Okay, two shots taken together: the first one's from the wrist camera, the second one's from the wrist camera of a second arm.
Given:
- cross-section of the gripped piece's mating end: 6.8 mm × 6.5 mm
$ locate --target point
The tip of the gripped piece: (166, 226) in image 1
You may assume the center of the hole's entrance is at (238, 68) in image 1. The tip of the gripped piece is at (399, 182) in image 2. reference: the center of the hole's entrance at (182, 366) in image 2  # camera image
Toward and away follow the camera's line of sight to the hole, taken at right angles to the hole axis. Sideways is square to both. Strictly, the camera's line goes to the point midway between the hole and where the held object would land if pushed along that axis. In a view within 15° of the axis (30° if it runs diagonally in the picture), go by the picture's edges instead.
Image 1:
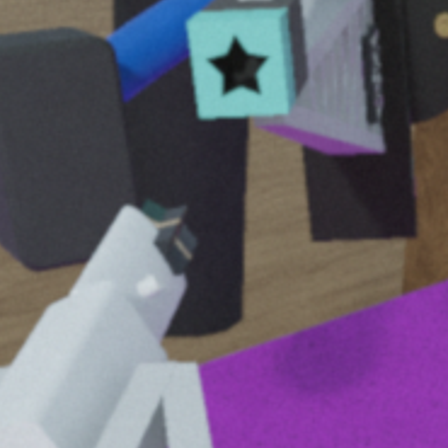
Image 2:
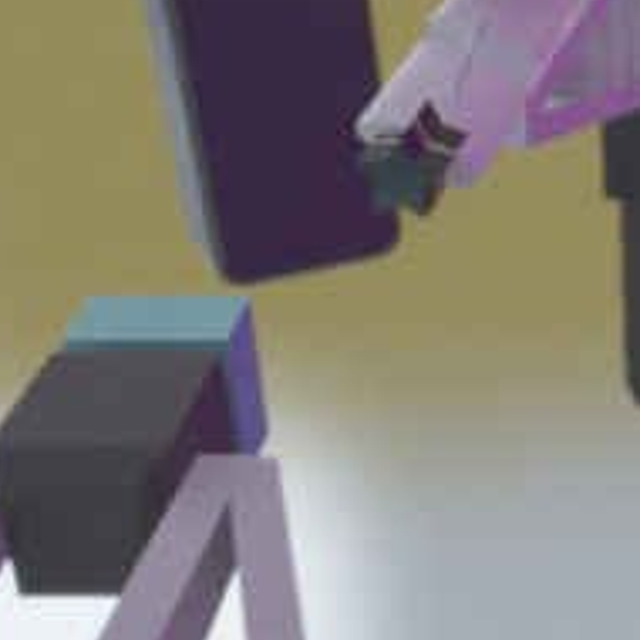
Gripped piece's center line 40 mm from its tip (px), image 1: (66, 413)
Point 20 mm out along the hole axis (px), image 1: (209, 105)
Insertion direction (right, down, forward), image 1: [-0.02, -0.44, 0.90]
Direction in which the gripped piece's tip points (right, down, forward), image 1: [0.00, -0.53, 0.85]
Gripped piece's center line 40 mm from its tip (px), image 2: (506, 24)
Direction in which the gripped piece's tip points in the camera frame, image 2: [-0.12, 0.54, -0.84]
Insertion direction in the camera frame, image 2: [-0.01, 0.52, -0.86]
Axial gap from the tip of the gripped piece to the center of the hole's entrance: 19.5 mm
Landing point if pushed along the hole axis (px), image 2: (356, 281)
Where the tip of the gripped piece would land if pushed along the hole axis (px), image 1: (199, 179)
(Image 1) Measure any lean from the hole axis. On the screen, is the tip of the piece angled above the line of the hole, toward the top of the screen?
Yes
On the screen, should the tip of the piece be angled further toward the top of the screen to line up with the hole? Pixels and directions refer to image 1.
No
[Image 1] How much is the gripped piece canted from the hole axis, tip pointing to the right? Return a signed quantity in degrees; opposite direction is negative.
1
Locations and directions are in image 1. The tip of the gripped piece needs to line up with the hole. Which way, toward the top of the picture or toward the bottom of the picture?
Up
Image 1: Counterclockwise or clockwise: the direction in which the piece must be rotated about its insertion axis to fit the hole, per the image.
clockwise
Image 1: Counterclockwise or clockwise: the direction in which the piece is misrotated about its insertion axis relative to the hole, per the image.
counterclockwise
